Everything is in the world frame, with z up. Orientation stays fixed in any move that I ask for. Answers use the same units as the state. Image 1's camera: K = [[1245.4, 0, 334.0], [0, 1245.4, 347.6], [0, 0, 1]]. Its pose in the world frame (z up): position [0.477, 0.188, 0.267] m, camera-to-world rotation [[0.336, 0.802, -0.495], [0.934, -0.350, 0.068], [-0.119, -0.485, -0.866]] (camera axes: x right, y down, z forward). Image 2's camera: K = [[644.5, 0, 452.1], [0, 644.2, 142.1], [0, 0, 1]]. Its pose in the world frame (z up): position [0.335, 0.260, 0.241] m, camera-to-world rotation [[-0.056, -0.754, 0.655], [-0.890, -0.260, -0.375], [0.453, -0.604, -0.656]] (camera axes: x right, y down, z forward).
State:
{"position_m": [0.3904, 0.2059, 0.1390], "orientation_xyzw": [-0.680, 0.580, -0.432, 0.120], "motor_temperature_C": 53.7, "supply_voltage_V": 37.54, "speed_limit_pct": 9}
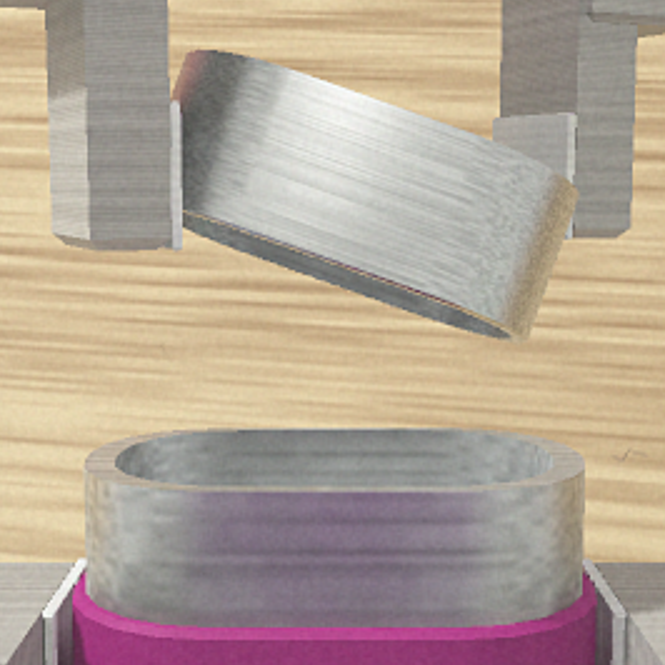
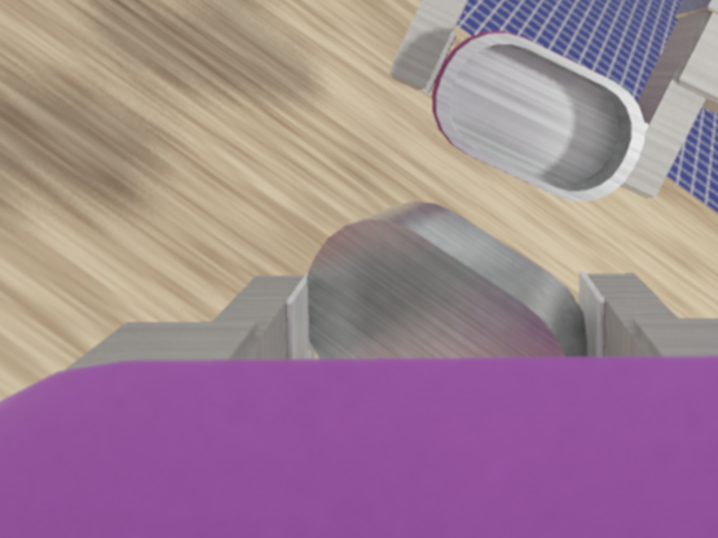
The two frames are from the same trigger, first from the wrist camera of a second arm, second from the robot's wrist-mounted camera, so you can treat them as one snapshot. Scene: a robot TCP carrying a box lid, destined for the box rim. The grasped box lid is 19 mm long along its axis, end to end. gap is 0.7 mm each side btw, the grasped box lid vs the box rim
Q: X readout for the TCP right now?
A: 0.3904

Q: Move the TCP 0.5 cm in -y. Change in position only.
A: [0.0000, -0.0050, 0.0000]

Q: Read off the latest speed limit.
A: 9%
